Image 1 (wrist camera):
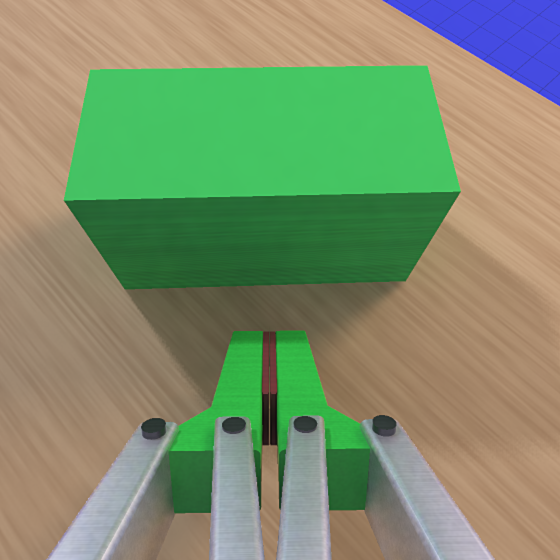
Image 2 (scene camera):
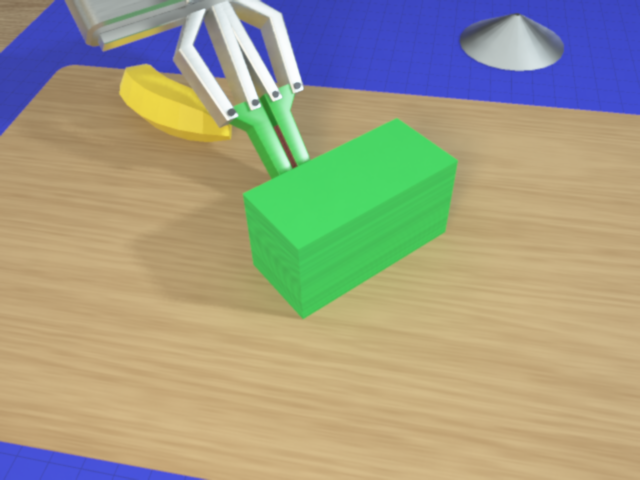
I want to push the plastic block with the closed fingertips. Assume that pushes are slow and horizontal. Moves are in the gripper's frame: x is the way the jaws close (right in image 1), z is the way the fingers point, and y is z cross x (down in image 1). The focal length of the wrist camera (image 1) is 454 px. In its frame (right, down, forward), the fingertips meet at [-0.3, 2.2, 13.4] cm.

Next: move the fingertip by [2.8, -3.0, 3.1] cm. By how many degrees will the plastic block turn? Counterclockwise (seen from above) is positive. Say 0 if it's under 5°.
20
